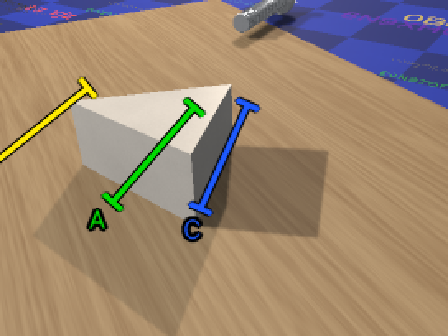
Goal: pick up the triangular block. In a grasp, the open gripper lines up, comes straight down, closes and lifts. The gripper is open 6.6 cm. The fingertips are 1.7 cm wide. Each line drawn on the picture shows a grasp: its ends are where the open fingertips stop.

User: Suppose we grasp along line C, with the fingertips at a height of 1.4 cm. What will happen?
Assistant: It's held firmly, and lifts cleanly.
